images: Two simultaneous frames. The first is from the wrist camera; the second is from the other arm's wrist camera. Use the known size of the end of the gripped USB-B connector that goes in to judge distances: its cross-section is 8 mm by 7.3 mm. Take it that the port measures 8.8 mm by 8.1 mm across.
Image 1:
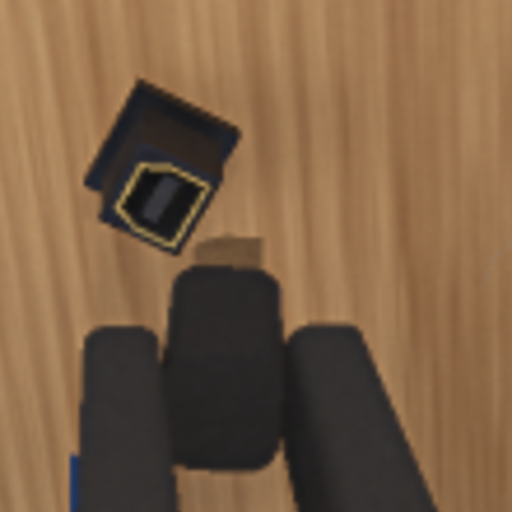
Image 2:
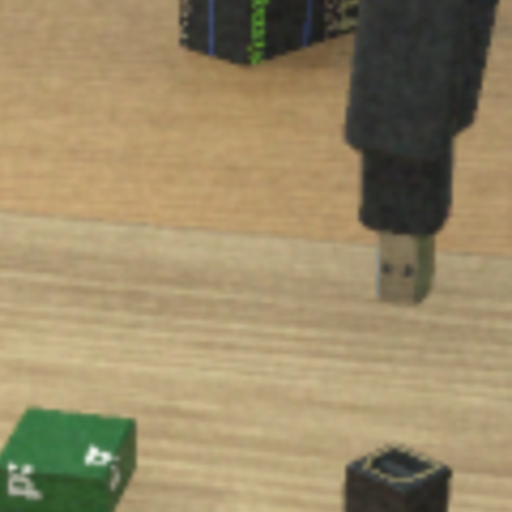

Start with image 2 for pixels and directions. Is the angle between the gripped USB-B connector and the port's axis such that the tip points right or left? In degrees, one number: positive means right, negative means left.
2
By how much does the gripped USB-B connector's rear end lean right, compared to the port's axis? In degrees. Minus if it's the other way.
-2
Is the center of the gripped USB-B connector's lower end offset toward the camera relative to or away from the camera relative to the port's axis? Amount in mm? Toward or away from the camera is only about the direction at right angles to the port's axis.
8.0 mm away
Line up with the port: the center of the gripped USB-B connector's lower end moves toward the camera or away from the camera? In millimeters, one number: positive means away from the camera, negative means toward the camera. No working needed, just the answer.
-8.0
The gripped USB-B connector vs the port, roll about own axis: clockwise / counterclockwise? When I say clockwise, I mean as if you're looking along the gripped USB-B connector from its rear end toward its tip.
Counterclockwise
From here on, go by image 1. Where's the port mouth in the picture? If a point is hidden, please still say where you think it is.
(160, 201)
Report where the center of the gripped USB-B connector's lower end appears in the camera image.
(227, 268)
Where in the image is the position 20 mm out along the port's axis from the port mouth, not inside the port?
(158, 274)
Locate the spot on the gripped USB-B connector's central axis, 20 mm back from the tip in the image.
(223, 357)
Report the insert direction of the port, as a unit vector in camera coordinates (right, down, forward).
[0.05, -0.46, 0.89]
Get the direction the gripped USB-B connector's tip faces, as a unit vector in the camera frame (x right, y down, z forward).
[0.10, -0.44, 0.89]
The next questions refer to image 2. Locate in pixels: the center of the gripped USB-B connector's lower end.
(401, 295)
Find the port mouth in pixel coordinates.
(398, 465)
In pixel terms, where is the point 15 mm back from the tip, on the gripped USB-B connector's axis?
(405, 200)
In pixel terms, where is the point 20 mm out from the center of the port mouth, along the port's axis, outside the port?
(408, 345)
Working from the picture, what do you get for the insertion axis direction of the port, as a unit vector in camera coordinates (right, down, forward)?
[-0.02, 0.80, 0.60]
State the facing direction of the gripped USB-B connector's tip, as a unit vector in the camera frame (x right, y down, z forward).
[0.01, 0.77, 0.64]
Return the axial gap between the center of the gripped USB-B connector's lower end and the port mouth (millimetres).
24.4
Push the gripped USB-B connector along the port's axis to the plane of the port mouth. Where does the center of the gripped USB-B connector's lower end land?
(390, 440)
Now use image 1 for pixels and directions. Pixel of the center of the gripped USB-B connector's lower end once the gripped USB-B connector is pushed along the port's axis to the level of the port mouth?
(221, 179)
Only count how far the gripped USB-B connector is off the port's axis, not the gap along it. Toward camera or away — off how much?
2.8 mm toward the camera.
